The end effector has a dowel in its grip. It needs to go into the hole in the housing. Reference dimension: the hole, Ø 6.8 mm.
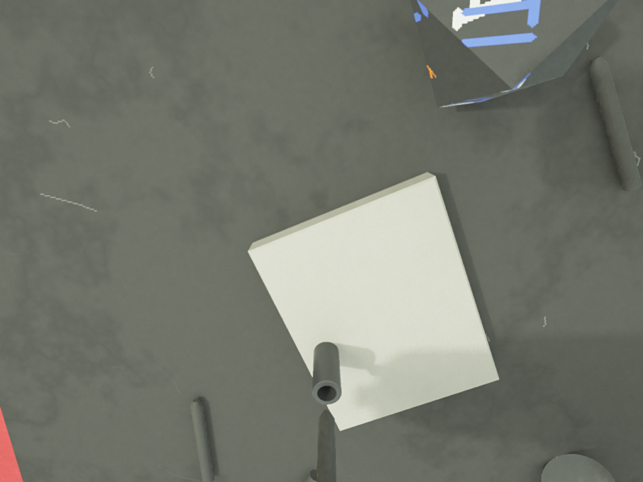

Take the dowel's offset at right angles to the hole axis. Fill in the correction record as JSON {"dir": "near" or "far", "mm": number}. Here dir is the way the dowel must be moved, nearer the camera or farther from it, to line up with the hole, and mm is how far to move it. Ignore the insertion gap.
{"dir": "near", "mm": 4.4}
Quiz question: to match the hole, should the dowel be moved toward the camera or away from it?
Toward it
